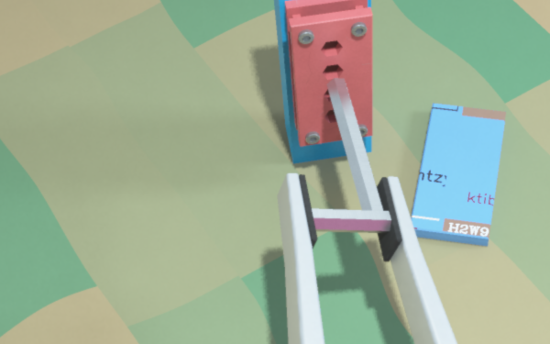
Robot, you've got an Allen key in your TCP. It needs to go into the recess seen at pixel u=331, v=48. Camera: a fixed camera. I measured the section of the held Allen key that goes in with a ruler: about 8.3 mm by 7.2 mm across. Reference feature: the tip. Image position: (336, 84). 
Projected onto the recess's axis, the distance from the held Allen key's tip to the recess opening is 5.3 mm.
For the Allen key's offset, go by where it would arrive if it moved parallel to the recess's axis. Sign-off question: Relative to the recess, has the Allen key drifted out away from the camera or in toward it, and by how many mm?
Out away from the camera, 14 mm

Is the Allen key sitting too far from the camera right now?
Yes

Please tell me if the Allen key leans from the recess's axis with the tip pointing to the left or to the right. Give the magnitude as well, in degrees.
2° left

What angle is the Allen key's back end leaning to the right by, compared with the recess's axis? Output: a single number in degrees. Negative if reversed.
+2

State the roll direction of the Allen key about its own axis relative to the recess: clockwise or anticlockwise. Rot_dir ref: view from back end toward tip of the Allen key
clockwise

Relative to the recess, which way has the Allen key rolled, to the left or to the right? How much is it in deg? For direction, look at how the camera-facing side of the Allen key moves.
18° right
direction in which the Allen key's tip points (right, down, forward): [-0.20, -0.78, 0.59]
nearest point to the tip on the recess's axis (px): (334, 58)
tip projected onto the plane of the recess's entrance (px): (334, 74)

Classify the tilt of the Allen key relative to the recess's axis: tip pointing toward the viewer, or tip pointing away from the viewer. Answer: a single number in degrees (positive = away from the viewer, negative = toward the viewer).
+1
